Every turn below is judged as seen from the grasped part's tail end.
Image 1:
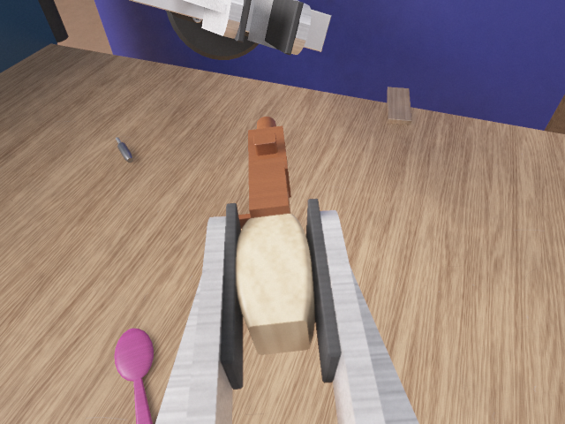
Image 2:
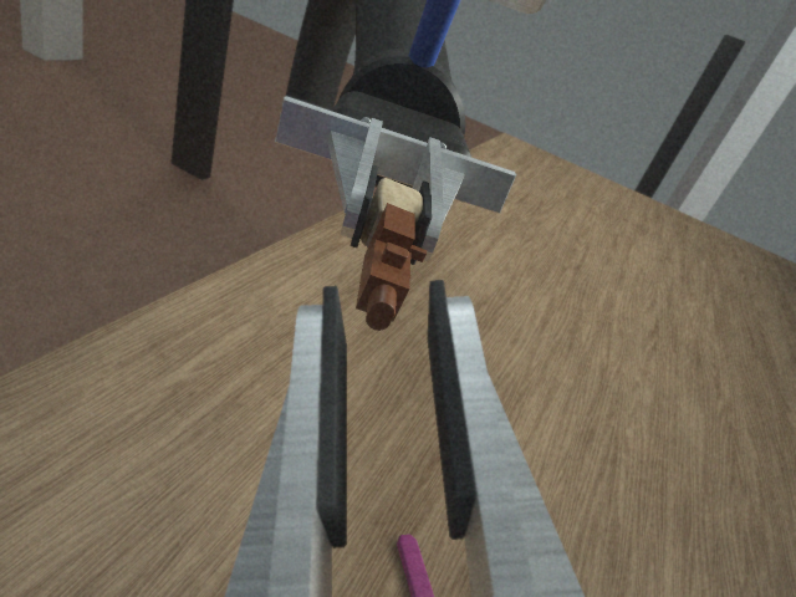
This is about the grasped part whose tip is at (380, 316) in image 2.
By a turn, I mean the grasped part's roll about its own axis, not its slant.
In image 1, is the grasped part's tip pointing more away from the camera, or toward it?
Away
